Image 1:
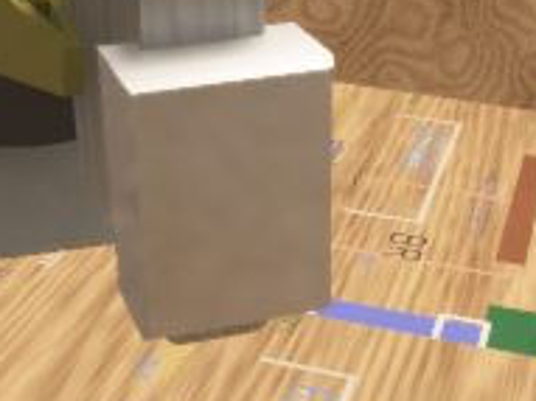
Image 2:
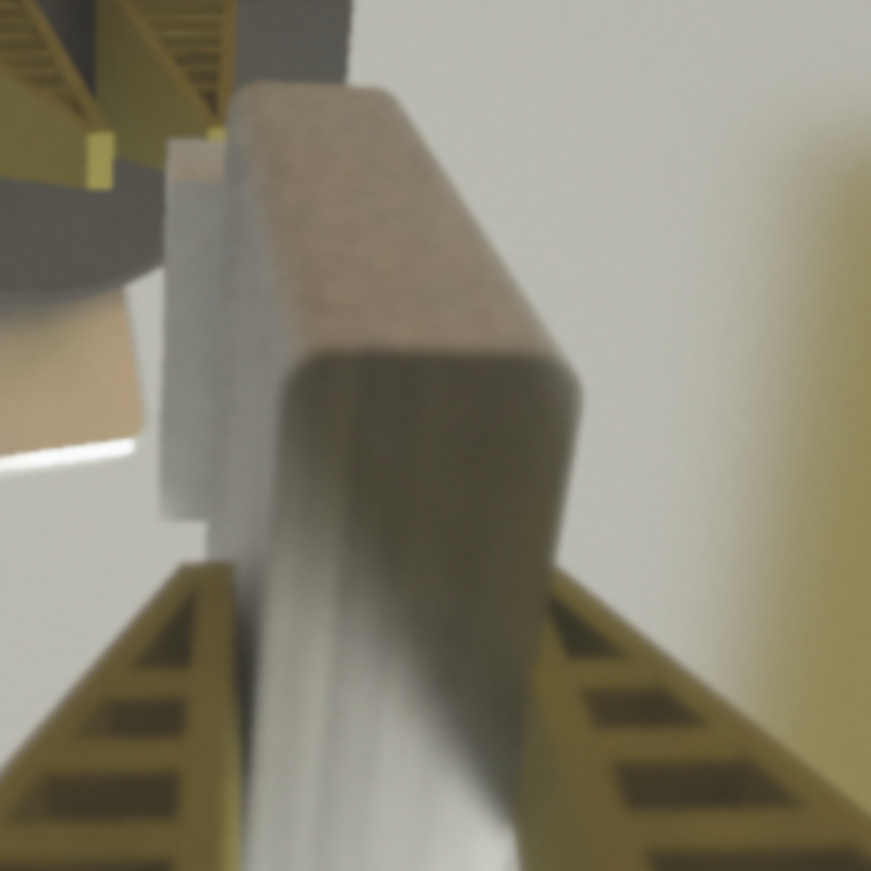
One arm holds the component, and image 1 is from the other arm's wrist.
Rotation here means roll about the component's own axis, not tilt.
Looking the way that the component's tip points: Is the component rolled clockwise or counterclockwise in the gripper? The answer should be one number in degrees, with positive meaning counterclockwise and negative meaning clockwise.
-5

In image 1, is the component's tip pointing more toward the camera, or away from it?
Toward

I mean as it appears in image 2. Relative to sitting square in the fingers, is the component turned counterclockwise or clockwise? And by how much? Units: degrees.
5° clockwise
